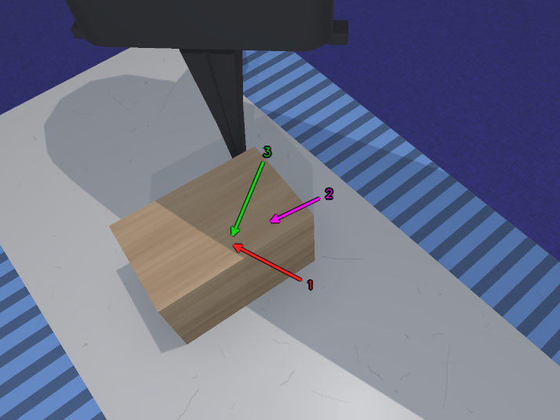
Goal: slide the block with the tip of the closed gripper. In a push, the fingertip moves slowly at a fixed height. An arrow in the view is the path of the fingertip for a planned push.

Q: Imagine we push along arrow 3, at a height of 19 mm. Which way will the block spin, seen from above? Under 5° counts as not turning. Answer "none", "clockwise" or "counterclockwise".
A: clockwise
